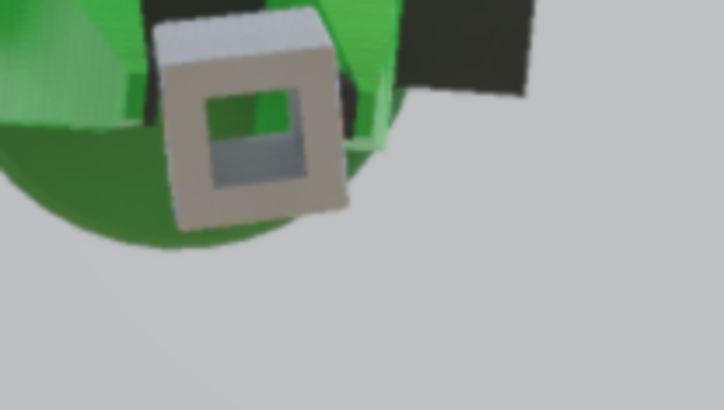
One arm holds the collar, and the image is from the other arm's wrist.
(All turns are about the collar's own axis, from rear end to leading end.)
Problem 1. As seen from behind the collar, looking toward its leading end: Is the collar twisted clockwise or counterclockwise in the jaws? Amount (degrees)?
clockwise, 11.7°
